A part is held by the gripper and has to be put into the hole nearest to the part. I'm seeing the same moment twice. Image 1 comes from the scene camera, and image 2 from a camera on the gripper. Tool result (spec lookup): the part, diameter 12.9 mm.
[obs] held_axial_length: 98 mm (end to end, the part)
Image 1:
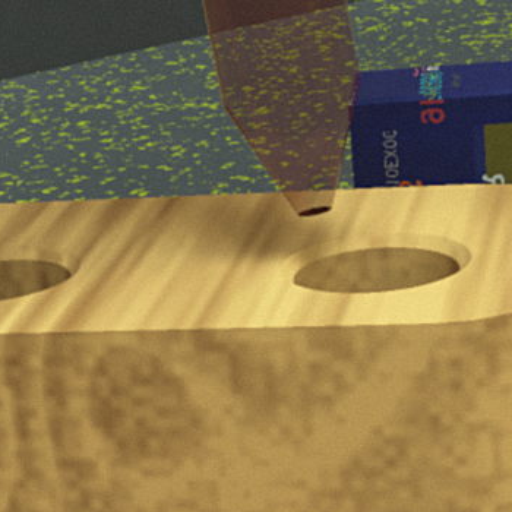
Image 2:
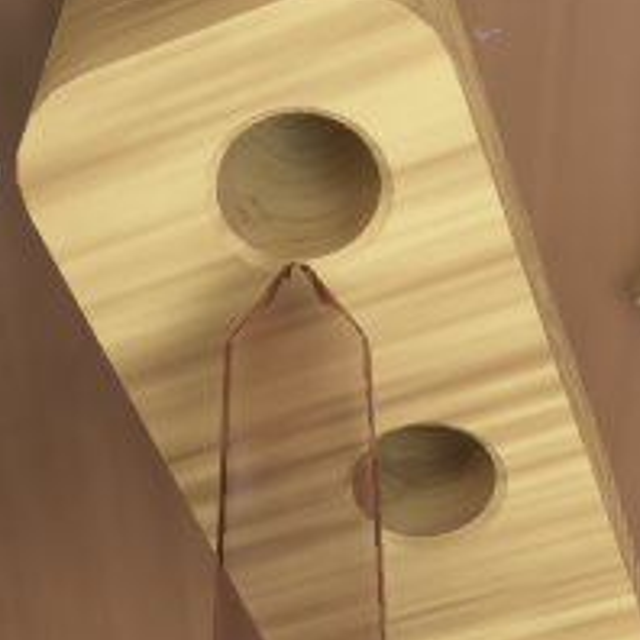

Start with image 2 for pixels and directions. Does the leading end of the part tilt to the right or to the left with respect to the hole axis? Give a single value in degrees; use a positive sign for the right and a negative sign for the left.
0
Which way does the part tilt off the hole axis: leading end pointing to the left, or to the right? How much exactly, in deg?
0 degrees
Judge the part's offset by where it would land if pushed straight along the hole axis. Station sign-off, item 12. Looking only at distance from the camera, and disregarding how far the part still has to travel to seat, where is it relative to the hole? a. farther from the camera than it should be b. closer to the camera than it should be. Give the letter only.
a
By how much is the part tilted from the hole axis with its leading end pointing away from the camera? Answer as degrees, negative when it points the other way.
-7
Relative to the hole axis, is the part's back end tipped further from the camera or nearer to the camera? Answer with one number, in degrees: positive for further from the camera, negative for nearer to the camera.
+7
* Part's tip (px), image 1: [314, 211]
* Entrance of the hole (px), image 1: [375, 261]
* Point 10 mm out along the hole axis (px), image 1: [368, 157]
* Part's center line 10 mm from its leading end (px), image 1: [294, 107]
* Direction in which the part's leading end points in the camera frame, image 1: [0.22, 0.93, 0.30]
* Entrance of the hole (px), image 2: [298, 194]
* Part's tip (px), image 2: [297, 275]
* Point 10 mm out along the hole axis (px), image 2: [298, 248]
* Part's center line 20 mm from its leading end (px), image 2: [298, 424]
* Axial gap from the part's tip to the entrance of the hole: 4 mm
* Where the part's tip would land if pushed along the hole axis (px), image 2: [297, 251]
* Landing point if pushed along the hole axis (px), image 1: [318, 256]
